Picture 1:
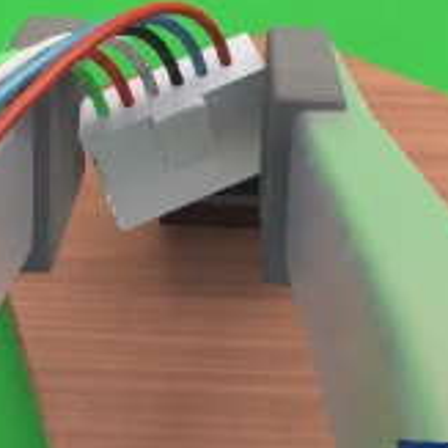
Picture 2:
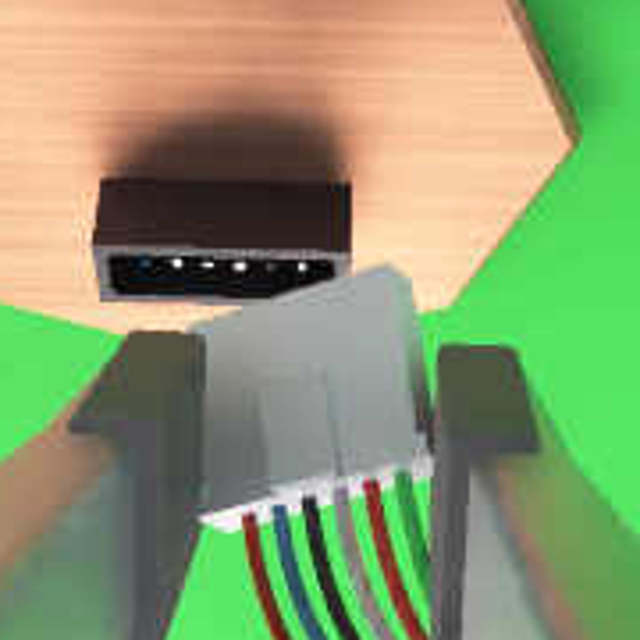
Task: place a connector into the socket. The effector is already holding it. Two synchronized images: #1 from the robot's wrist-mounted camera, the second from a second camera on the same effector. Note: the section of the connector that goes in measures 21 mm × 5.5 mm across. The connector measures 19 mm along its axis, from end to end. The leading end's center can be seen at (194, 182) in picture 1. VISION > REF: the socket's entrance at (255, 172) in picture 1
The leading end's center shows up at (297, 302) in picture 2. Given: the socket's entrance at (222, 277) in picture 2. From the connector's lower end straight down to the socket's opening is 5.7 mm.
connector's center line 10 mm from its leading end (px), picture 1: (179, 133)

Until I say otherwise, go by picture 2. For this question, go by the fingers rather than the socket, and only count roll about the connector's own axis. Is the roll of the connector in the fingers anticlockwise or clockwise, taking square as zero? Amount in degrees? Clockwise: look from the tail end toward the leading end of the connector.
anticlockwise, 24.2°
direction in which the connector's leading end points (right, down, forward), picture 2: [-0.14, -0.91, 0.39]
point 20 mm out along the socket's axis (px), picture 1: (258, 107)
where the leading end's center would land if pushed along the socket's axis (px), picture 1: (194, 199)

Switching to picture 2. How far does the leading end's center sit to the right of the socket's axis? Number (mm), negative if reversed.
7.2

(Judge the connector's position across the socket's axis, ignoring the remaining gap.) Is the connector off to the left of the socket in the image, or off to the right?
It's off to the right.

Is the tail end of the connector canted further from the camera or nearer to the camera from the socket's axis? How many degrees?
further, 12.8°

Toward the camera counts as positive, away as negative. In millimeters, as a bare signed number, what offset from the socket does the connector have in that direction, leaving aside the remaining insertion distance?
4.4
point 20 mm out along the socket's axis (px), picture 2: (206, 454)

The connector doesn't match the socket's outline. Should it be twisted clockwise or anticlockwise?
clockwise

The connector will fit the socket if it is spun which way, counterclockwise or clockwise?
clockwise

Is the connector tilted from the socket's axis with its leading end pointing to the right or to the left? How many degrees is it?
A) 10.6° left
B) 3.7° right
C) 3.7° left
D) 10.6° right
A
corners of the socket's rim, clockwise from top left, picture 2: (105, 253), (336, 260), (336, 300), (112, 294)
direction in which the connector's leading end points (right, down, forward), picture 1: [0.17, 0.67, 0.73]
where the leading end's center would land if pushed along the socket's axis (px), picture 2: (300, 254)
